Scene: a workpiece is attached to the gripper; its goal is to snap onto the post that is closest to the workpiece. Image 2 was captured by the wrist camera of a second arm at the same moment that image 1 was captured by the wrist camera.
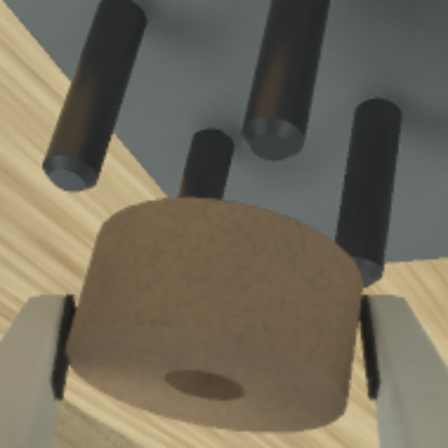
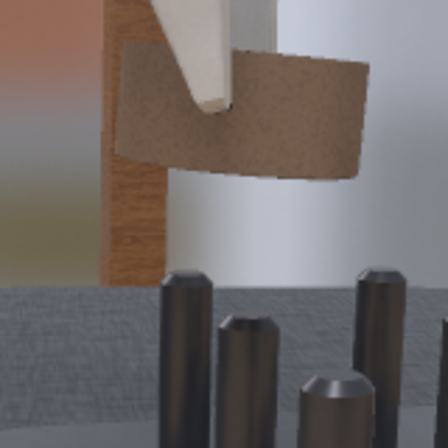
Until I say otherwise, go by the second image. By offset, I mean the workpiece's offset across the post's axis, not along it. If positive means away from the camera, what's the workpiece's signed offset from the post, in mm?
-2 mm
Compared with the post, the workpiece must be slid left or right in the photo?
Right
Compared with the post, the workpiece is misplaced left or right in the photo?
Left
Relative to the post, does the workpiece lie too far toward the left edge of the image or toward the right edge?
It lies too far toward the left edge.
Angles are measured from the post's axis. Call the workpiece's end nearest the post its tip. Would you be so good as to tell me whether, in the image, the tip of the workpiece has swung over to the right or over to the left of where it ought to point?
It has swung 3° over to the left.
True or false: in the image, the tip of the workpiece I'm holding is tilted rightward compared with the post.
False
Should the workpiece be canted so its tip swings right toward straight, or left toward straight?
Right
